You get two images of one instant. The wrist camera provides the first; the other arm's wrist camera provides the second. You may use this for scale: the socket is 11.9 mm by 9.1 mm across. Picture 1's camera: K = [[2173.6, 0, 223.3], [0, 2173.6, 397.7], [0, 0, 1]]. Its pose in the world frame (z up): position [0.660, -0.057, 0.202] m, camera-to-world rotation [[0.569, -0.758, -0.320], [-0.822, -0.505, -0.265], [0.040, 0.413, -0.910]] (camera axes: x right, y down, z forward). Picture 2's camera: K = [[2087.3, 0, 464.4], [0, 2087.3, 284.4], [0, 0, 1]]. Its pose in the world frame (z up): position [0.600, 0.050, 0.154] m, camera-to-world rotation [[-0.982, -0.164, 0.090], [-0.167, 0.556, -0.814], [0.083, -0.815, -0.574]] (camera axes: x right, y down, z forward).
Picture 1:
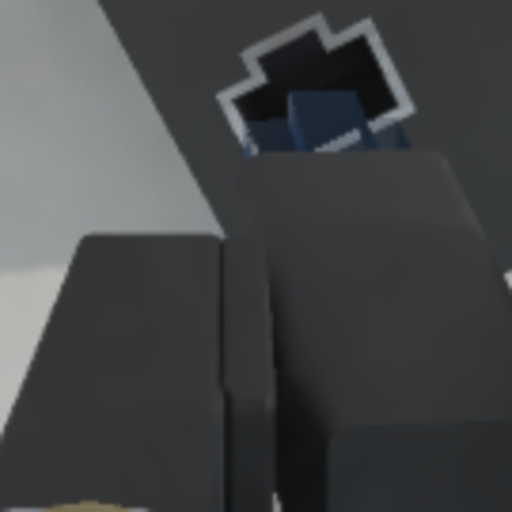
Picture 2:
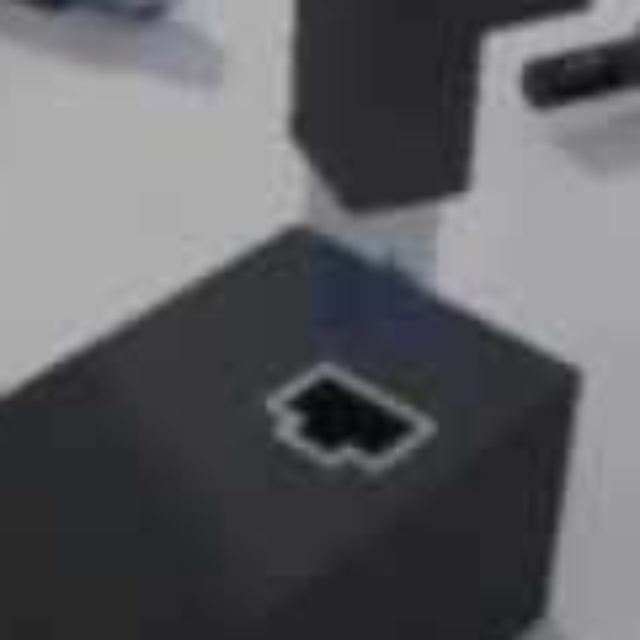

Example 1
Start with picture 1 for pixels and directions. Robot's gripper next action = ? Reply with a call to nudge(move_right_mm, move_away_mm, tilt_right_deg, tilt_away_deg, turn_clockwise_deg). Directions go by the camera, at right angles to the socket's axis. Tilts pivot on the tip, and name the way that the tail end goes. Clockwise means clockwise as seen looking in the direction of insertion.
nudge(0.9, -0.6, -1, -1, -27)
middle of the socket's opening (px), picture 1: (316, 103)
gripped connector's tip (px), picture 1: (319, 160)
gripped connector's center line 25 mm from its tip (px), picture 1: (359, 281)
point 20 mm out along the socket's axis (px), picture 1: (337, 183)
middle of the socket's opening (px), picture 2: (350, 416)
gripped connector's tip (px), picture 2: (369, 312)
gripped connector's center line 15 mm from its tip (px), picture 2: (378, 166)
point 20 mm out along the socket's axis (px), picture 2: (362, 236)
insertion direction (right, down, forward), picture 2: [-0.08, 0.81, 0.57]
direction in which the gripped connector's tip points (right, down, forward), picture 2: [-0.08, 0.83, 0.55]
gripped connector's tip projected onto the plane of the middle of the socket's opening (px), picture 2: (361, 418)
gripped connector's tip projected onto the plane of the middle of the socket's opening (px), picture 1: (307, 113)
